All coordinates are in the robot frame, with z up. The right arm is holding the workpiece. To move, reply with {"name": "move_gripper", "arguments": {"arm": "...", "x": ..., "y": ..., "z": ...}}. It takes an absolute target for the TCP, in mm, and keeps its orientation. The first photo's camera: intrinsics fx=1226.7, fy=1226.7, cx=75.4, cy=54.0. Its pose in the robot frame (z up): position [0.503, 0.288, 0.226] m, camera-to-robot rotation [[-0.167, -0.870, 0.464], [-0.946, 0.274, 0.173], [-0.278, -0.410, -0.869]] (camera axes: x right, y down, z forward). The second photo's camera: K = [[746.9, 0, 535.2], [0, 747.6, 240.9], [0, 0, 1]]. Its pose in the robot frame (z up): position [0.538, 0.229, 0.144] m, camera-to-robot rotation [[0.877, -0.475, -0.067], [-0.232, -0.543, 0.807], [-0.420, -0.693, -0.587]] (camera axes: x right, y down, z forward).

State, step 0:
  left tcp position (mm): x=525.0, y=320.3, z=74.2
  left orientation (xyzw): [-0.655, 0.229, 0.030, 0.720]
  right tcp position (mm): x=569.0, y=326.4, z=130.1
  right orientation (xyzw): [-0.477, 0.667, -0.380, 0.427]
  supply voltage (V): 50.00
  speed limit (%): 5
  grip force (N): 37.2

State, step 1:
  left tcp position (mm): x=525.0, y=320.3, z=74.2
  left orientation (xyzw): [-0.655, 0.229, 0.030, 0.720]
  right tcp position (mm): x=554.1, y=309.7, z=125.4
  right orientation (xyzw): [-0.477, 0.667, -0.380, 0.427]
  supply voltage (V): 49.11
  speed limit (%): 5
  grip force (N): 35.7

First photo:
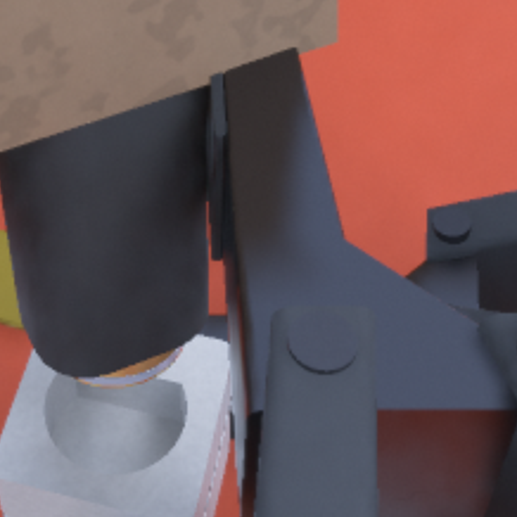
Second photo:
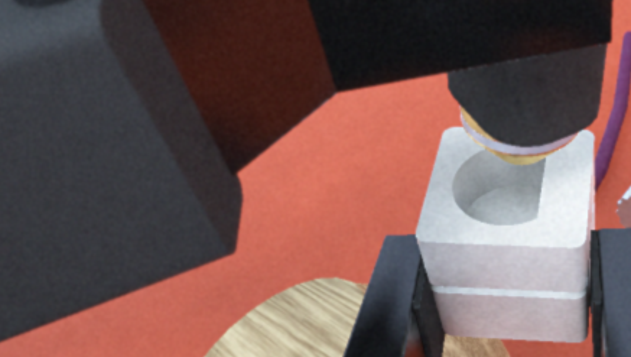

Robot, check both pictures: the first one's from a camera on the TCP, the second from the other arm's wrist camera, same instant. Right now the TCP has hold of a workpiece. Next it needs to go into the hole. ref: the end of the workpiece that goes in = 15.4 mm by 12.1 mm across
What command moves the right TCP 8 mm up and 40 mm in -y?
{"name": "move_gripper", "arguments": {"arm": "right", "x": 554.1, "y": 269.7, "z": 133.4}}
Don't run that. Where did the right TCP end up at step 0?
x=569.0, y=326.4, z=130.1
